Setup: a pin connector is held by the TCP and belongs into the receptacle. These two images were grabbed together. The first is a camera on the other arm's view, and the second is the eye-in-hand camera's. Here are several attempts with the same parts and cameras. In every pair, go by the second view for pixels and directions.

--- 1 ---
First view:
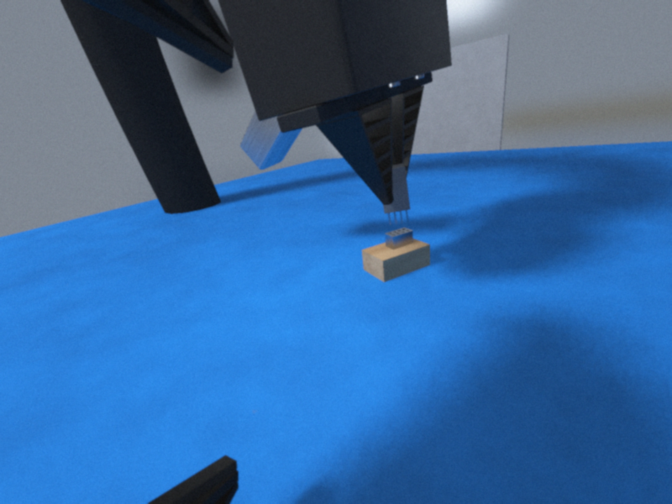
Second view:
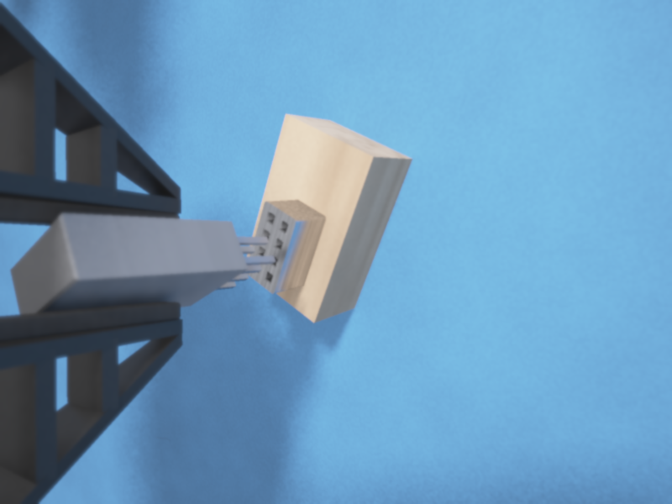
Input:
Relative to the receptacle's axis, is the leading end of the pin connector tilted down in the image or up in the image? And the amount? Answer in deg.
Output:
5.7 degrees down
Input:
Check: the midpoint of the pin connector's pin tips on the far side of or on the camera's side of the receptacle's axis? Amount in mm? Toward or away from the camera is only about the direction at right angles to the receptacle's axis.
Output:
0.2 mm to the camera's side
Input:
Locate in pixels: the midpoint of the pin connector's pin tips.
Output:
(249, 263)
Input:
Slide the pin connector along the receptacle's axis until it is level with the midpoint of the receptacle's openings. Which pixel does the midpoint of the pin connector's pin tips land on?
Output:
(272, 259)
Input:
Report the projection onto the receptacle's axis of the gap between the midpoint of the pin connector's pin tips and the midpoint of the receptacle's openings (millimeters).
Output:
5.6

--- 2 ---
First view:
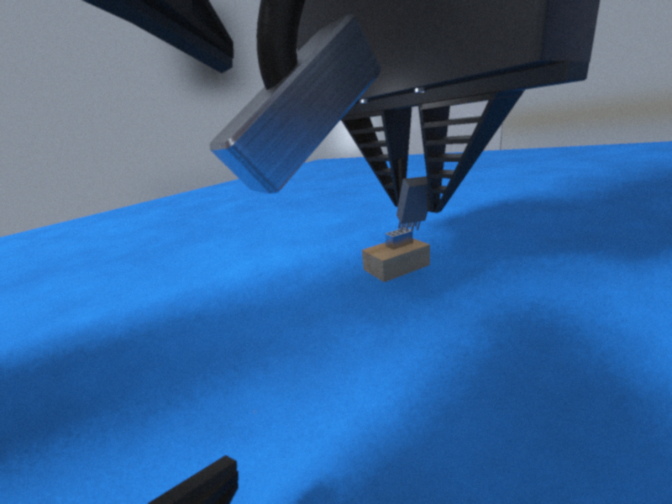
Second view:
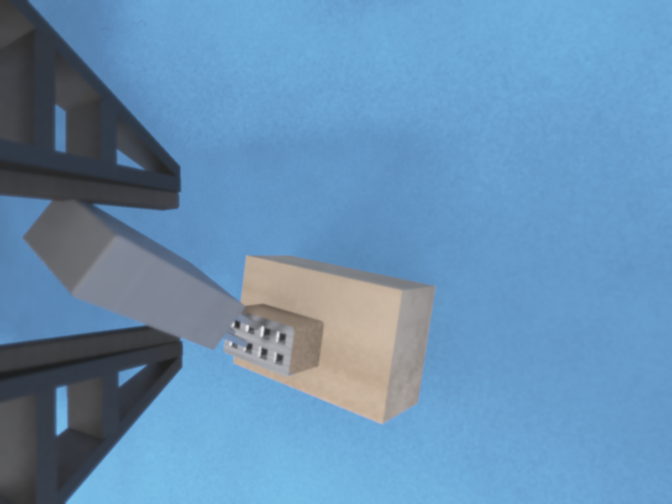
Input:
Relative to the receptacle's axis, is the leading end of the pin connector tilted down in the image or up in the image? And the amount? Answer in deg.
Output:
20.7 degrees down
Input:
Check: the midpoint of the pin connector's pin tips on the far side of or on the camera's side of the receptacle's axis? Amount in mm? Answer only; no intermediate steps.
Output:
3.7 mm to the far side
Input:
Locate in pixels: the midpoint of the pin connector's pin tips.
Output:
(232, 319)
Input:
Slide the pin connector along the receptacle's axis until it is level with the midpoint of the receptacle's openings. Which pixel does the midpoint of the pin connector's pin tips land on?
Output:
(238, 318)
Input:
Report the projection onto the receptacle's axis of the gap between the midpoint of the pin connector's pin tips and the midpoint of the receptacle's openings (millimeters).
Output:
1.4

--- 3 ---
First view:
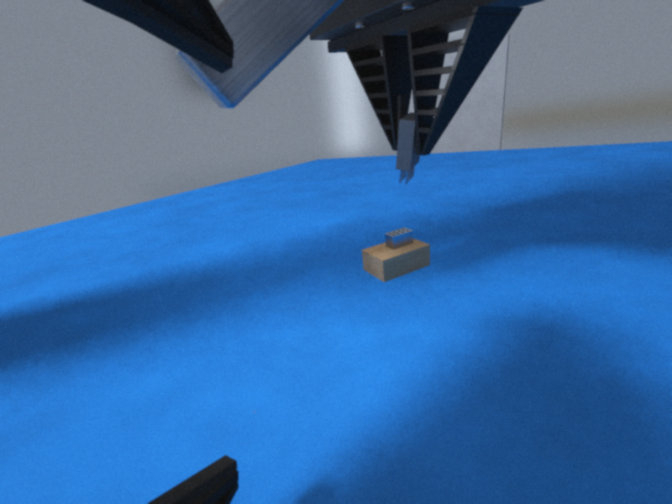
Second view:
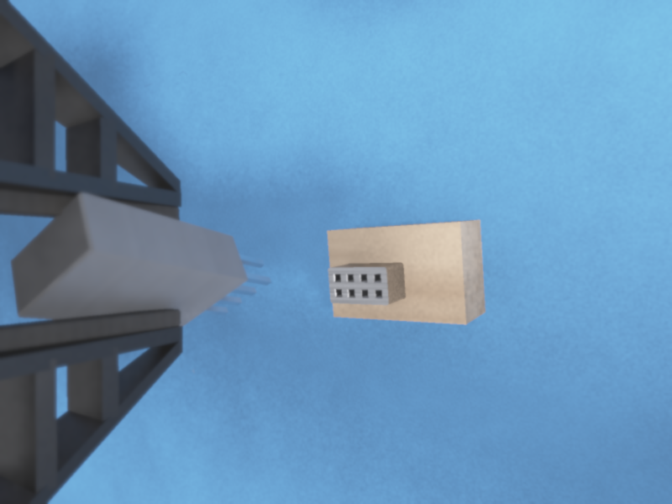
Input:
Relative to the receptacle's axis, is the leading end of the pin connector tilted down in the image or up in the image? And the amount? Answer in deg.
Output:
14.1 degrees down
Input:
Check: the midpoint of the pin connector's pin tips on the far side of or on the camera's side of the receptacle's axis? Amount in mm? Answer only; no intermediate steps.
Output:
2.8 mm to the far side
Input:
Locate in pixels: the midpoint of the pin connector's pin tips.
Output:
(243, 287)
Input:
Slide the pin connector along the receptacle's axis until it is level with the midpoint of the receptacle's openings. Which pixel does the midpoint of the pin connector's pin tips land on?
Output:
(342, 267)
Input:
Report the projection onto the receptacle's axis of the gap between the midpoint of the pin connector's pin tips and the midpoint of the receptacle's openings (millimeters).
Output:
31.3

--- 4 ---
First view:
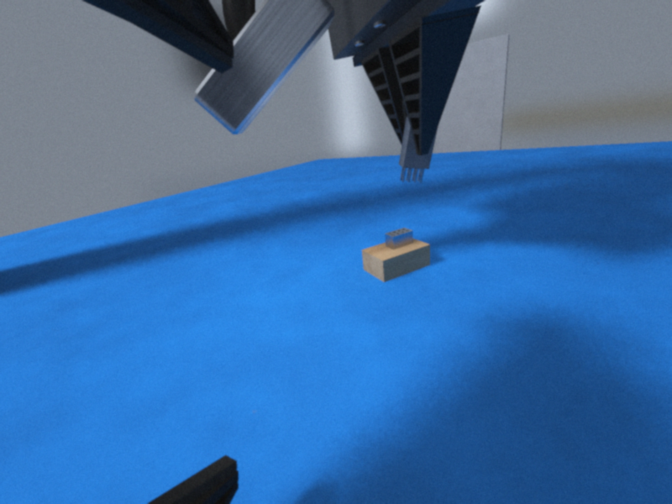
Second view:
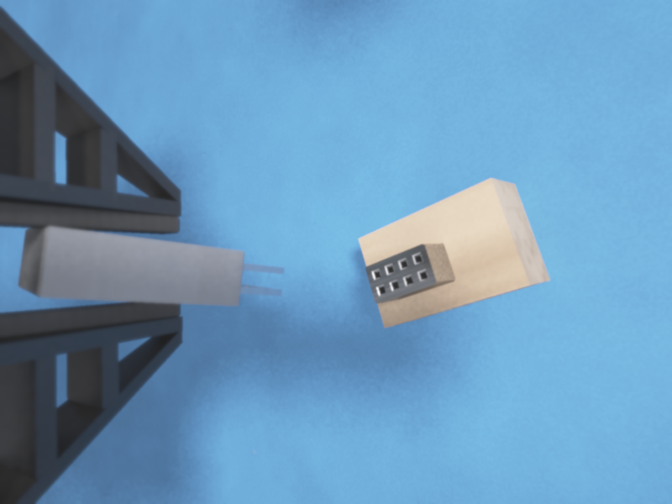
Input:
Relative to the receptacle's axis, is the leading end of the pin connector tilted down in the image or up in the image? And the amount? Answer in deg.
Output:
8.6 degrees down
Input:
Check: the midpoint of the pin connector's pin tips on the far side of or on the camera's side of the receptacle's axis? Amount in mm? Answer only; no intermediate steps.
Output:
8.1 mm to the far side
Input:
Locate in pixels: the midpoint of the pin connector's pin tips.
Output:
(263, 279)
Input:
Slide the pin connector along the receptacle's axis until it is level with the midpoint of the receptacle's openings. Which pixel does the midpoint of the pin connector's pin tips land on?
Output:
(366, 270)
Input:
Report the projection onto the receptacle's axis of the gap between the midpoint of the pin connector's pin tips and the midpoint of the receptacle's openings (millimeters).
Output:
29.5
